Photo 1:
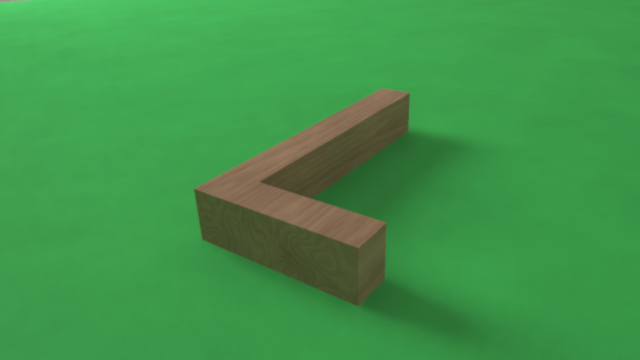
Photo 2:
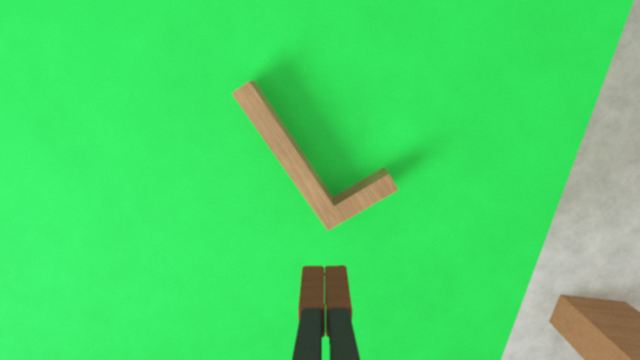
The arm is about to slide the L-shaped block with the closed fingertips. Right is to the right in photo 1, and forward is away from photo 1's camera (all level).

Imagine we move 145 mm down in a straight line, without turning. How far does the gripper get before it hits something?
All the way
